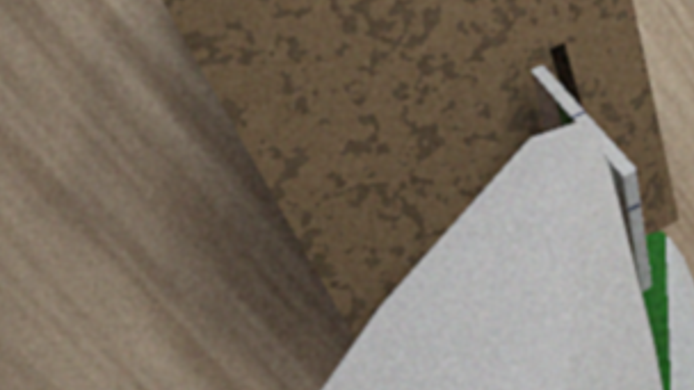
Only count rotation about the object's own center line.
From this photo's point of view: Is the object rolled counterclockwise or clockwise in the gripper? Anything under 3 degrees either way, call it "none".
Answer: Clockwise
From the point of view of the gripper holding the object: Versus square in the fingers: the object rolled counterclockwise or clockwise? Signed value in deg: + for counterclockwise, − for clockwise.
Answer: -19.9
